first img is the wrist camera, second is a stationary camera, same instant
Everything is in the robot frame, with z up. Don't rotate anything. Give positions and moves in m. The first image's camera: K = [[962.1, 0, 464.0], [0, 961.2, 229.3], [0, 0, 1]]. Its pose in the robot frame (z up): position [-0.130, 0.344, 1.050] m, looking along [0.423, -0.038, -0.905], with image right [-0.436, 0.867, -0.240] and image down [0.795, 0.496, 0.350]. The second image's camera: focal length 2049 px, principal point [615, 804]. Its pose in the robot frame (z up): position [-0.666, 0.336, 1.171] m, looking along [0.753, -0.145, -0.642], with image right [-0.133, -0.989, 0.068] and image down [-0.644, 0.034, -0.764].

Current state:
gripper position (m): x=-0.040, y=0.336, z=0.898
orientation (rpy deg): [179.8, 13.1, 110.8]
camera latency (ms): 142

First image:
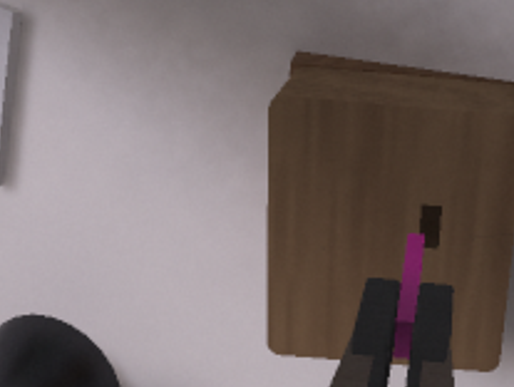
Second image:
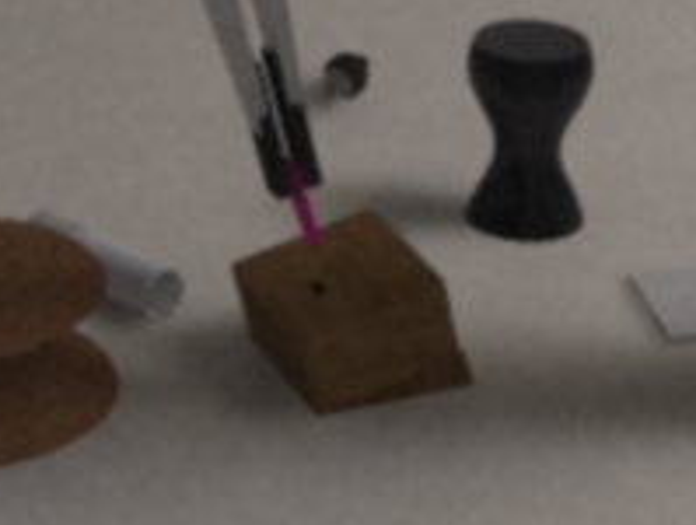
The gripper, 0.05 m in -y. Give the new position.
x=-0.040, y=0.286, z=0.898
